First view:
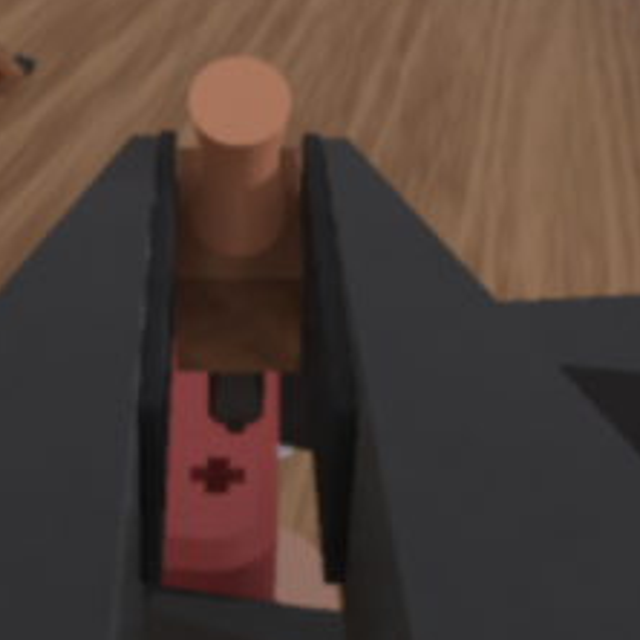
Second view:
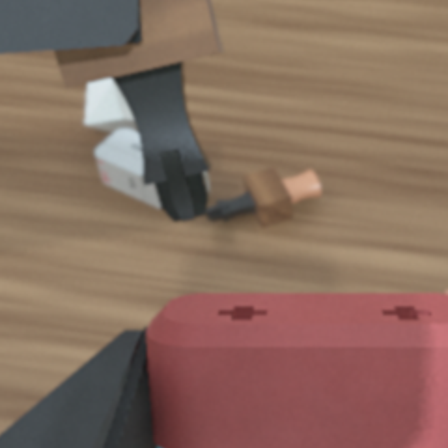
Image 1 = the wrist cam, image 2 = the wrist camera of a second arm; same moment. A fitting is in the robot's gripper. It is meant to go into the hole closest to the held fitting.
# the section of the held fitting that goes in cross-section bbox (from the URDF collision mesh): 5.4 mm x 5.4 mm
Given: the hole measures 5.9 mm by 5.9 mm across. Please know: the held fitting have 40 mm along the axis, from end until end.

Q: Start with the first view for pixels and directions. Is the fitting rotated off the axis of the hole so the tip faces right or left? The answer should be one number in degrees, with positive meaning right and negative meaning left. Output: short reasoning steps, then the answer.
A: Tip at (235, 419)
30 mm back along its center line: (238, 191)
If it were straight, that would be at (242, 146)
The difference has a component of 3.3 px left
At about 11.66 px/mm, that's 3.3 / 11.66 = 0.3 mm
Its back end leans asin(0.3 / 30) = 1° that way, so its tip points right
Answer: 1
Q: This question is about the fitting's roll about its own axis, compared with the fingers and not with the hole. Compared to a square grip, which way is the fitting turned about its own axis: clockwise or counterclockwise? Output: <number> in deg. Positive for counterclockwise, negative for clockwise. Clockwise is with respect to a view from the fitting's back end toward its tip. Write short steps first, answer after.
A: Across its tip, its midline runs from (217, 419) to (253, 419)
Square in the fingers, that would run from (217, 419) to (253, 419)
So it's rolled about 0°
Answer: 0
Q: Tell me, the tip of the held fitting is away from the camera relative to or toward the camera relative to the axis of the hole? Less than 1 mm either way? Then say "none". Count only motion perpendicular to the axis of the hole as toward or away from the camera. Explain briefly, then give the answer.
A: The first view: tip at (235, 419), hole at (217, 475)
The second view: tip at (190, 217), hole at (242, 312)
Let g be the gap along the axis, d the offset away from the first view's camera, and s the offset to the right in the first view
s ≈ 1.7 mm
In the first view it looks 5.4 mm out along the axis: 0.76 g + 0.65 d = 5.4
In the second view it looks -5.7 mm across the axis (right is positive): 1.0 d - 0.04 s = -5.7
Solving: g = 11.9 mm, d = -5.6 mm
Answer: Toward
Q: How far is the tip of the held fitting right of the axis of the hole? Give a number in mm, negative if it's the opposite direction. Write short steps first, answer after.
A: Tip at (235, 419), hole at (217, 475)
Gap along the axis ≈ 11.8 mm
Pushed straight in, it lands at (233, 512)
Its miss has a component of 16.5 px right
Scale that way ≈ 9.61 px/mm
Offset = 16.5 / 9.61 = 1.7 mm
Answer: 1.7
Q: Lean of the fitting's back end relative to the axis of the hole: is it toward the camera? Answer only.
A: Yes
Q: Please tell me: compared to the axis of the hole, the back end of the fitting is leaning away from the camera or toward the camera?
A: Toward
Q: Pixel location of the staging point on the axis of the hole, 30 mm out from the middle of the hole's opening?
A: (221, 229)
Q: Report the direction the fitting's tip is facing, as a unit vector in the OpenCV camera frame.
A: [-0.02, 0.74, 0.67]
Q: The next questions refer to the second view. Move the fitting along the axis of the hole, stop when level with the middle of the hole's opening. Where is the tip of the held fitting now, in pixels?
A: (194, 317)
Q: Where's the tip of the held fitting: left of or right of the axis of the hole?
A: Left
